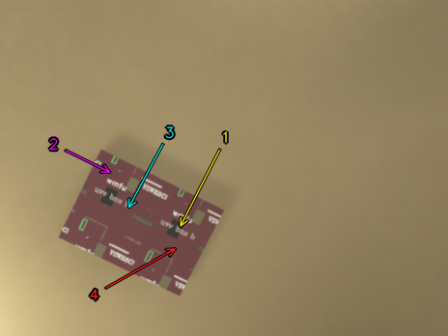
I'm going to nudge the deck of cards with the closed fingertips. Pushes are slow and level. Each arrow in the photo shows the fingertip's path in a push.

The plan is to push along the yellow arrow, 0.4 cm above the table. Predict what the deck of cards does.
It slides, and turns clockwise by about 30° (seen from above).
